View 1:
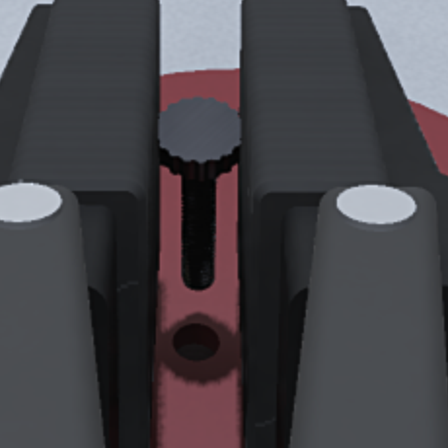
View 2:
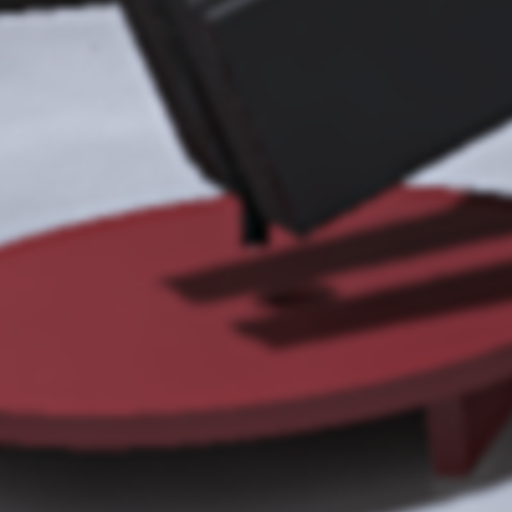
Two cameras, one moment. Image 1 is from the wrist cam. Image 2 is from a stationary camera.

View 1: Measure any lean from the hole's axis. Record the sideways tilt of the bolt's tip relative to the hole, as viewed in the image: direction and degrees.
Right, 2°

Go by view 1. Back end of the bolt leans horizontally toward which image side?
Left
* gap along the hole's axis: 5.6 mm
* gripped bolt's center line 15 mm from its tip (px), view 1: (199, 162)
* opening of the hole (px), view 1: (196, 341)
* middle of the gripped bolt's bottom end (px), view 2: (255, 244)
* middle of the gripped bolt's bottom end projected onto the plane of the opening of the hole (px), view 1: (195, 320)

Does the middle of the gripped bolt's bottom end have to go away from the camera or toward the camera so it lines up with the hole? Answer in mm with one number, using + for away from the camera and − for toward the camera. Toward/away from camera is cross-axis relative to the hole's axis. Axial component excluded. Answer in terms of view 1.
-2.4

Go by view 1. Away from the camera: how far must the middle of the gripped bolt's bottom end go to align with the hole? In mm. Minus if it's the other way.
-2.4
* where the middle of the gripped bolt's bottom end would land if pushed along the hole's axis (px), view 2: (263, 305)
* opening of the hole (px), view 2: (288, 299)
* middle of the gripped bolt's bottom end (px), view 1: (198, 278)
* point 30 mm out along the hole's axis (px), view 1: (213, 87)

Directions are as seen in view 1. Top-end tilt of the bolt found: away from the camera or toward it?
The top end is tilted 4° toward the camera.

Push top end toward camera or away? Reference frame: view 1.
away
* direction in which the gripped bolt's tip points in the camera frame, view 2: [0.07, 0.96, 0.28]

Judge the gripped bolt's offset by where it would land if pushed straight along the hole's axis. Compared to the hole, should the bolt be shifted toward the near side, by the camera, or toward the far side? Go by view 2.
Toward the far side, 0.9 mm.

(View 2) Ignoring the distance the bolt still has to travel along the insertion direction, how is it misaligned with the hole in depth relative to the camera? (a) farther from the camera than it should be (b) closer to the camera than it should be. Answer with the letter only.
b
